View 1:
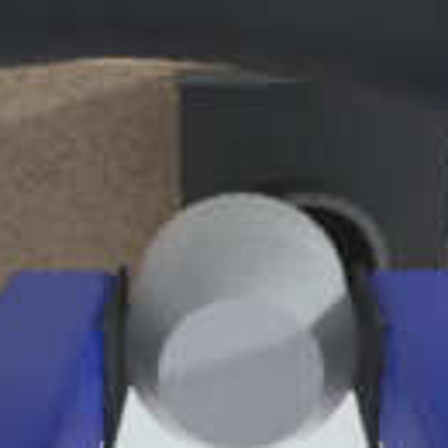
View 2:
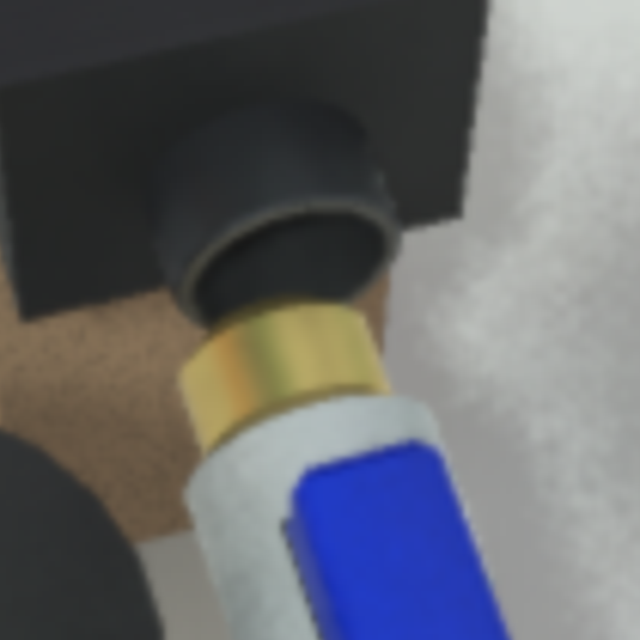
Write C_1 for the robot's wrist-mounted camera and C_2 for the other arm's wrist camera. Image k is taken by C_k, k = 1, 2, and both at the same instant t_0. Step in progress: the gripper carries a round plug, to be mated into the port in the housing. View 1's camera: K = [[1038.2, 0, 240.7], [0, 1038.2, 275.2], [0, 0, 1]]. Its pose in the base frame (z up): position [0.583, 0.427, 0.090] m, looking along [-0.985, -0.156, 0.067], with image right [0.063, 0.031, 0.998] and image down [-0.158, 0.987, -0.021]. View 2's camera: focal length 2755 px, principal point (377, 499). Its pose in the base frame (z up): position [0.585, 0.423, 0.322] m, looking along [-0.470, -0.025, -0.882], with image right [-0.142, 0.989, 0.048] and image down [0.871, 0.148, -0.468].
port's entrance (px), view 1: (307, 274)
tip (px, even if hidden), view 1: (241, 259)
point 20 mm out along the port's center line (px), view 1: (330, 325)
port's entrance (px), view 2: (290, 270)
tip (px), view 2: (265, 331)
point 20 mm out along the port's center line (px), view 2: (355, 453)
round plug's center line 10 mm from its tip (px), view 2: (297, 423)
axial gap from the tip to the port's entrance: 1 mm
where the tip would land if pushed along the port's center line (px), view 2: (263, 326)
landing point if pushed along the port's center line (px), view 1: (240, 258)
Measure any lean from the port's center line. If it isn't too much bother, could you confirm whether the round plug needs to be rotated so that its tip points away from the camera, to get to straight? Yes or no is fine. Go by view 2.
Yes
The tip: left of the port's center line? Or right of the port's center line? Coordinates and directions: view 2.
left
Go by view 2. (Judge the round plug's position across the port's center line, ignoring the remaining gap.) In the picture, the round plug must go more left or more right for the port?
More right
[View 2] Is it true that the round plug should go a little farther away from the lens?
No
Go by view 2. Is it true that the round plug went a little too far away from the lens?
Yes
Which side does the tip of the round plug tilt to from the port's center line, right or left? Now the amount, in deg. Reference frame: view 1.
right, 4 degrees
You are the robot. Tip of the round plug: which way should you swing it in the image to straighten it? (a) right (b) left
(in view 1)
b
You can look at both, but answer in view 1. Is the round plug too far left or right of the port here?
left
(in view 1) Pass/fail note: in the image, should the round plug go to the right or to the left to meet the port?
To the right
